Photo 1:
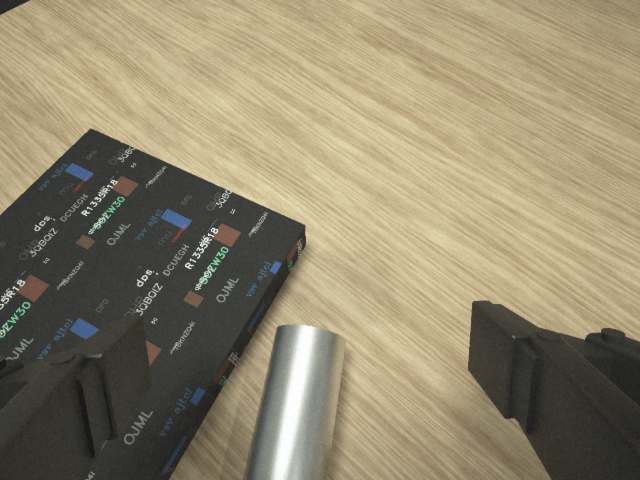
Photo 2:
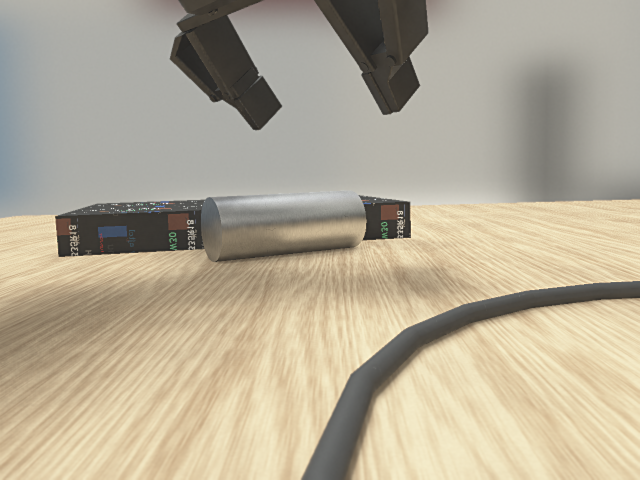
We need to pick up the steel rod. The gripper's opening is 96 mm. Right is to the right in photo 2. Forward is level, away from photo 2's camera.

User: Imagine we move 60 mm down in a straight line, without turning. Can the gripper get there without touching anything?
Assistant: No
